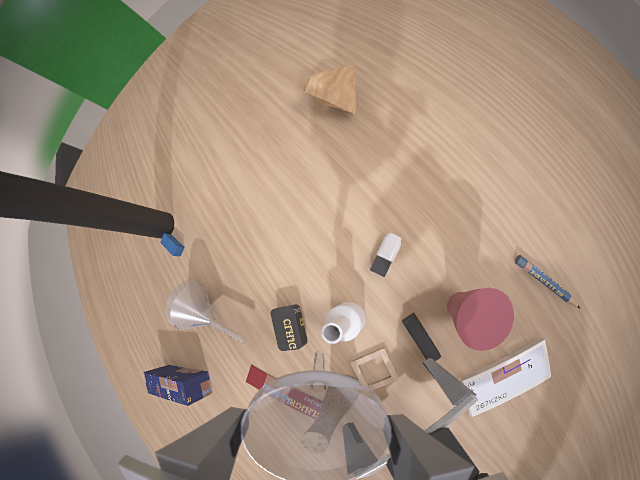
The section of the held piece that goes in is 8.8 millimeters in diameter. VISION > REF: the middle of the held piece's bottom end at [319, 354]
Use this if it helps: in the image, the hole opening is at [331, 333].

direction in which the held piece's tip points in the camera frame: [0.03, 0.00, 1.00]
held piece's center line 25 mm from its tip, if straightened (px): [308, 365]
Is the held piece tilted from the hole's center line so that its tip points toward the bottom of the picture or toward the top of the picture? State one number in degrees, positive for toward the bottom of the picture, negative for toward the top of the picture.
-7
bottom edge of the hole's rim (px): [331, 341]
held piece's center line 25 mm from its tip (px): [319, 370]
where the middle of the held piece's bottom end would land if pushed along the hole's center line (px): [324, 349]
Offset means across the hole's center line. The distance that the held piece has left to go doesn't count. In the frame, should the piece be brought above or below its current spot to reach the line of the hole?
Above
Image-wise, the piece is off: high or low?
Low
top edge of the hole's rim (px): [331, 325]
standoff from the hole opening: 12 mm
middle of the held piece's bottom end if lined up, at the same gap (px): [327, 337]
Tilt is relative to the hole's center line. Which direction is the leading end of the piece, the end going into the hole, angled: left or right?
left
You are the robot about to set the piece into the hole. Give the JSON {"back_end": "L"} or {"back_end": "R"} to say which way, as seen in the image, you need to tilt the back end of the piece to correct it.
{"back_end": "L"}
